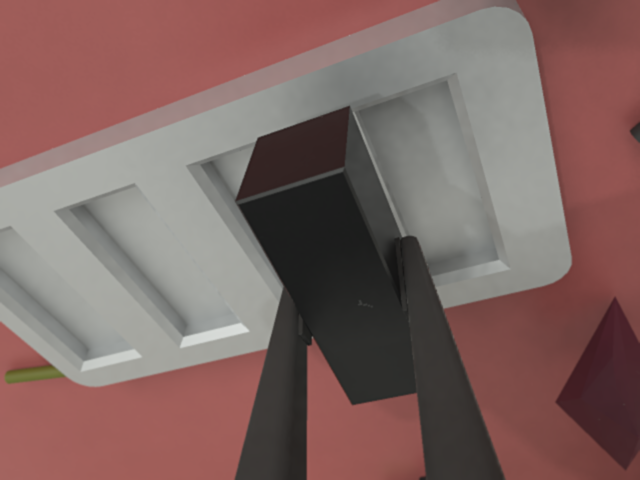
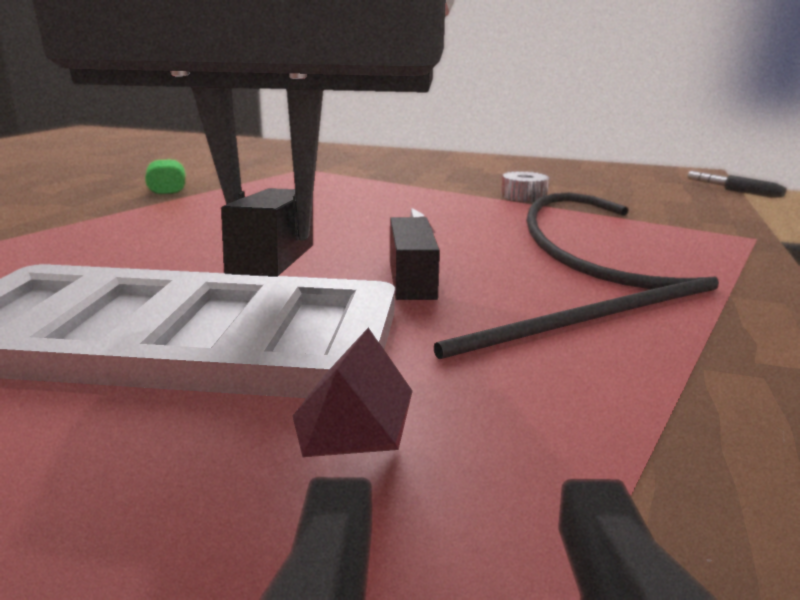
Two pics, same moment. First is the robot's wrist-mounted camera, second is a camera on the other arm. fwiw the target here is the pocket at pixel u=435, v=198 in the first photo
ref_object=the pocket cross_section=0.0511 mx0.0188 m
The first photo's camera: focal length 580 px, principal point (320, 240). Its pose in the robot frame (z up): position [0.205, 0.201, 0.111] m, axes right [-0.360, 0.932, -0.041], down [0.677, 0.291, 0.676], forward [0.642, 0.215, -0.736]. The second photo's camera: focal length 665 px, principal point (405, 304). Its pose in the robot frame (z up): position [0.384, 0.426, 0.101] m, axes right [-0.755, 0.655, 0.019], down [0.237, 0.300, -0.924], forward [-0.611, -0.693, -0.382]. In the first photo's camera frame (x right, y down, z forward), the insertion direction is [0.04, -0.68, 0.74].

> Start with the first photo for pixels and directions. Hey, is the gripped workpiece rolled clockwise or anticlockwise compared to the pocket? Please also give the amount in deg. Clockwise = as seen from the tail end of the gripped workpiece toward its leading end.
0°
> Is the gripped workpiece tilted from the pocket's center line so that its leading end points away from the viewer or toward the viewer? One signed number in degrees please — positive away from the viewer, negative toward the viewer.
6
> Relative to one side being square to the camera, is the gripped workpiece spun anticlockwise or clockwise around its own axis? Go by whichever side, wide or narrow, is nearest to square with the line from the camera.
anticlockwise
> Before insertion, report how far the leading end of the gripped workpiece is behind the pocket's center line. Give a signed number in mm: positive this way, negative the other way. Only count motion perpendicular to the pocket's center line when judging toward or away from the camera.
-7.1
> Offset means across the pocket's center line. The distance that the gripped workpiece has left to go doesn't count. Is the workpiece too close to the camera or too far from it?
Too close
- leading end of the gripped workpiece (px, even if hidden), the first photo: (352, 231)
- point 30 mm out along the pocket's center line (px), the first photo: (452, 302)
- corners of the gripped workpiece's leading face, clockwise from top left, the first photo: (261, 137), (348, 107), (428, 308), (356, 325)
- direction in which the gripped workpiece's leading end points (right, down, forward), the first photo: [0.08, -0.60, 0.80]
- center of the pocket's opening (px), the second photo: (310, 316)
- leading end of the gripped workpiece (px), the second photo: (273, 259)
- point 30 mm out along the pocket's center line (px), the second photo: (307, 231)
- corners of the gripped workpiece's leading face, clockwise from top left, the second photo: (225, 274), (270, 244), (312, 246), (277, 277)
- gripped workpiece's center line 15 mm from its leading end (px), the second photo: (272, 216)
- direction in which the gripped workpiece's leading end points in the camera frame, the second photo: [-0.03, 0.96, 0.28]
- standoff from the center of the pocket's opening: 16.2 mm
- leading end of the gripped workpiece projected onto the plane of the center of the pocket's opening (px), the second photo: (275, 302)
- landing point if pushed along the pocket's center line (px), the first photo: (352, 181)
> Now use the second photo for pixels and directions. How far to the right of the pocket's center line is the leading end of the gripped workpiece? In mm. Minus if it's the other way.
-11.7
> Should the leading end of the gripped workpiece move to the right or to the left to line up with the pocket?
right
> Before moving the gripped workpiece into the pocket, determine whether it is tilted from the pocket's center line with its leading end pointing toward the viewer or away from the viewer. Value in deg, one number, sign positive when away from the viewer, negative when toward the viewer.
-6
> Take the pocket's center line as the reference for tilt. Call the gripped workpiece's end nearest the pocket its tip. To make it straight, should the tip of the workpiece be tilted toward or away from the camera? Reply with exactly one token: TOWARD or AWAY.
AWAY
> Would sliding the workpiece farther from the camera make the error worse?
Yes
